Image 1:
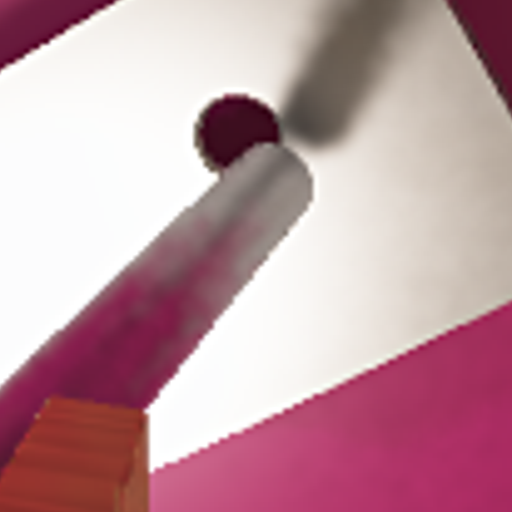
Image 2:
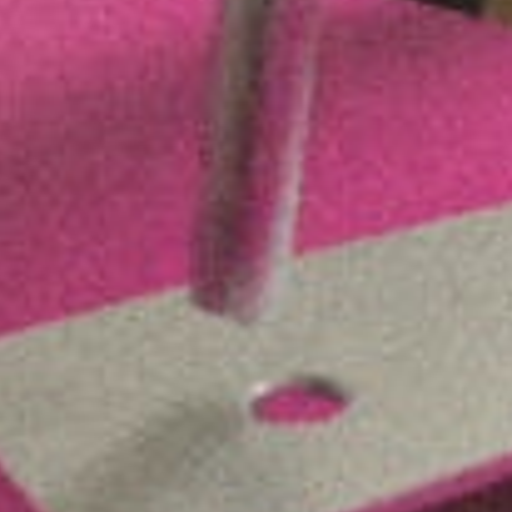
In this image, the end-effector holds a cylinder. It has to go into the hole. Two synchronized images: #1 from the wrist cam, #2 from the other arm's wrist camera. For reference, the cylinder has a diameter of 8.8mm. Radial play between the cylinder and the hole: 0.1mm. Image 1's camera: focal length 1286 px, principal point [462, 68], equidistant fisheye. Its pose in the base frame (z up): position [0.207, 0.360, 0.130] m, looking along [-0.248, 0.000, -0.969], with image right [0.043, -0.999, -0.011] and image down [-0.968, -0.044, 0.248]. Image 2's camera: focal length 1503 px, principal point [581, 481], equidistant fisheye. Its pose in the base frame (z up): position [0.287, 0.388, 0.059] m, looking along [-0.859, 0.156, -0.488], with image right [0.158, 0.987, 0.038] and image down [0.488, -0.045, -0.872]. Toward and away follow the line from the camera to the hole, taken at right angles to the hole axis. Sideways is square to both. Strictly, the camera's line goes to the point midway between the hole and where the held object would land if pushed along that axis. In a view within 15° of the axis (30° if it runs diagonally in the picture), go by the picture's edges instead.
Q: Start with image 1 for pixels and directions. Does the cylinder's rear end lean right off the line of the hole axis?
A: No

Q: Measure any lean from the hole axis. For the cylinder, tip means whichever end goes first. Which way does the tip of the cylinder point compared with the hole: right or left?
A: Right

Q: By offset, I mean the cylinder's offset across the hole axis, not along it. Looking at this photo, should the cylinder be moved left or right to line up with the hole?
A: It should be moved left.

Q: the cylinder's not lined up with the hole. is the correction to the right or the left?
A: to the left
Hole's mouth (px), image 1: [238, 138]
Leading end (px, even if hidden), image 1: [275, 181]
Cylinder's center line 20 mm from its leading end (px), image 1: [210, 252]
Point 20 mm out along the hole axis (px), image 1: [201, 202]
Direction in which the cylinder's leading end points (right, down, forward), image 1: [0.16, -0.24, 0.96]
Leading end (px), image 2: [235, 311]
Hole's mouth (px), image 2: [297, 398]
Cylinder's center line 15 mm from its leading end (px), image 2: [251, 148]
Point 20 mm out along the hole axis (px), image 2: [287, 184]
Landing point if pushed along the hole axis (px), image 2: [240, 392]
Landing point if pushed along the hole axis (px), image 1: [286, 157]

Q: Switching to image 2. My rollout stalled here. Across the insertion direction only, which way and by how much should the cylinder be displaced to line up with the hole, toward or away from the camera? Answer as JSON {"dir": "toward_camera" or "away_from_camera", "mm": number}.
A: {"dir": "toward_camera", "mm": 2}
